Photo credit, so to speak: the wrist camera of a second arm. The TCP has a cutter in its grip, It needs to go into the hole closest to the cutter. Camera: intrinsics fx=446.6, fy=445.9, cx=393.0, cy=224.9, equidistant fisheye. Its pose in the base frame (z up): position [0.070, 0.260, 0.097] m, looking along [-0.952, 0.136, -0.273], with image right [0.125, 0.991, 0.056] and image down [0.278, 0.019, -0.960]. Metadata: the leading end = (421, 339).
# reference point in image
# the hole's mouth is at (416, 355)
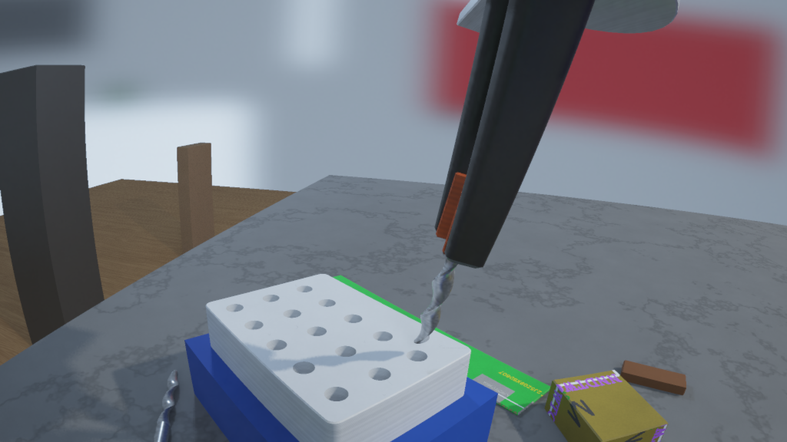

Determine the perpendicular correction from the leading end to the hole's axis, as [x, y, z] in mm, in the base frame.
[-0.1, -1.1, 0.0]
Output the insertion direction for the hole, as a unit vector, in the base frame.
[0.00, 0.00, -1.00]
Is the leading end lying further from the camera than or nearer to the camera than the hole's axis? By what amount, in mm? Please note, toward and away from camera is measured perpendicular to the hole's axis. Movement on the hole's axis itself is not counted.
Further, 0.2 mm
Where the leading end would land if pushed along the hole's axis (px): (420, 355)
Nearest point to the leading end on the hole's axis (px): (418, 339)
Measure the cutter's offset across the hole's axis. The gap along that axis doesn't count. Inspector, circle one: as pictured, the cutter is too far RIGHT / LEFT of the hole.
Right
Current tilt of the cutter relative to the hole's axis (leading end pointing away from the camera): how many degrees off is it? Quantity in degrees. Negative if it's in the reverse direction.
22
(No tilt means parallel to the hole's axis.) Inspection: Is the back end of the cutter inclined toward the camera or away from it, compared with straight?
The back end is inclined 22° toward the camera.
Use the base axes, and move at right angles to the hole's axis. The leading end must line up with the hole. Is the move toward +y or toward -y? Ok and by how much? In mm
-y, 1.1 mm
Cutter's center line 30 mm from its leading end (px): (443, 282)
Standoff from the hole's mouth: 6.9 mm
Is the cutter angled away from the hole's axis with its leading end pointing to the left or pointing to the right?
Left
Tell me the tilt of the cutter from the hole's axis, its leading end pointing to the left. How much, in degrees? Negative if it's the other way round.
9
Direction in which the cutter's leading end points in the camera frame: [-0.18, 0.77, 0.62]
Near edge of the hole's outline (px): (416, 361)
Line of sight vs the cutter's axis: 39°
